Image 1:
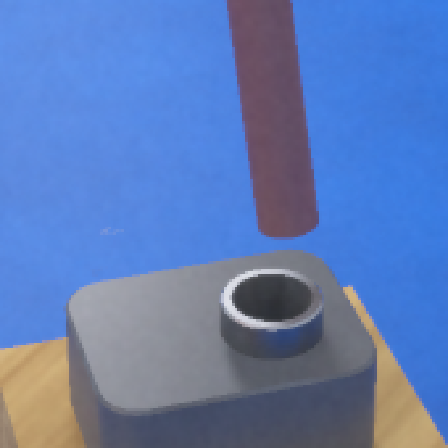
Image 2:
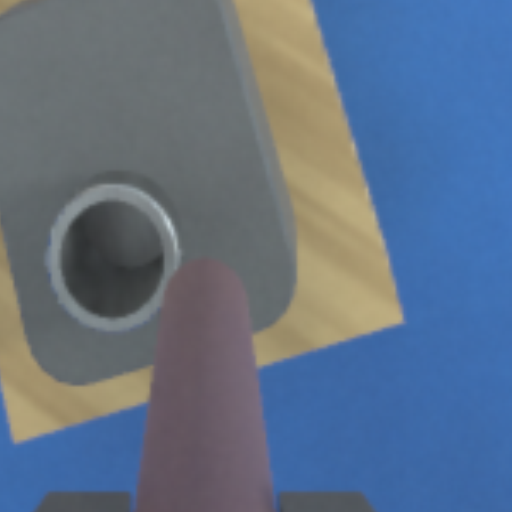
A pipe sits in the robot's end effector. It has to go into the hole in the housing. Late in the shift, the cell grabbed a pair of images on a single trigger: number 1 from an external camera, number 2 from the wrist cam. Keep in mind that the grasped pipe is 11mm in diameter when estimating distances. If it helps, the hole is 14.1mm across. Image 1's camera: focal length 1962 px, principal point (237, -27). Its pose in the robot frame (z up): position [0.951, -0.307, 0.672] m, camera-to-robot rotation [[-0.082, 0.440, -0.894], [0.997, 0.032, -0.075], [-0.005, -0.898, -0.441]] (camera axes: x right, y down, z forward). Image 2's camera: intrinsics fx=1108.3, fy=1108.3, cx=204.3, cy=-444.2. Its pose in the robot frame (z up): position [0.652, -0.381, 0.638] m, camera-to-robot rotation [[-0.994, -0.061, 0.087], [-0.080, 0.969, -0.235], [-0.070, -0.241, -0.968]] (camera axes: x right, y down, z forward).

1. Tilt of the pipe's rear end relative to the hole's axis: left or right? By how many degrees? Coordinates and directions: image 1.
Left, 7.1°
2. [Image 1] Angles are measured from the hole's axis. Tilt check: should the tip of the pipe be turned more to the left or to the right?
left
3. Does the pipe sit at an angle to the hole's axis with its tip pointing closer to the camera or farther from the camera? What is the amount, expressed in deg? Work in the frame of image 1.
Closer, 3.8°
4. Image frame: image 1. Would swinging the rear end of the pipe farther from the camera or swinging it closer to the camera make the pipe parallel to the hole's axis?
Closer
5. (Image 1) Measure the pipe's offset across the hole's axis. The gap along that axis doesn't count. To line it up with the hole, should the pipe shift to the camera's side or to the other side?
the camera's side
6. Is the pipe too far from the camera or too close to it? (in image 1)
Too far from the camera, by 13.0 mm.
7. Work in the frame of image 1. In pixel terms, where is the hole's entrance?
(271, 297)
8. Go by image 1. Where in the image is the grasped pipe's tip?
(288, 222)
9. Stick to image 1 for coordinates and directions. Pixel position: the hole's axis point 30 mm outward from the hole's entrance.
(272, 147)
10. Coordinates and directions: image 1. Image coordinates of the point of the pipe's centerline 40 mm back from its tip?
(260, 16)
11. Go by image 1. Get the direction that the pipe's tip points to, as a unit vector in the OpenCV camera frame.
[0.13, 0.92, 0.37]
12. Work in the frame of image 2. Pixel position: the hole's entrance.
(111, 258)
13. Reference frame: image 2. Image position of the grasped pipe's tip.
(204, 308)
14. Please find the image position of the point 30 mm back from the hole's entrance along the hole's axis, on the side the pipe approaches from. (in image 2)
(69, 362)
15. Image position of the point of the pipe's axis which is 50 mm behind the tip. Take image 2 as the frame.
(204, 472)
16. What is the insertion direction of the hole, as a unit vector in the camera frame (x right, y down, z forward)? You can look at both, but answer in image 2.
[0.07, 0.24, 0.97]
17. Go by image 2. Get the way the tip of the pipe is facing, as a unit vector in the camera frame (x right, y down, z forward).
[0.00, 0.36, 0.93]
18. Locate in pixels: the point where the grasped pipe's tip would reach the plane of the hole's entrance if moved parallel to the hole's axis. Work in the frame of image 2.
(208, 287)
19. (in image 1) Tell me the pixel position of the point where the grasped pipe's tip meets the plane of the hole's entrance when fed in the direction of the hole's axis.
(288, 254)
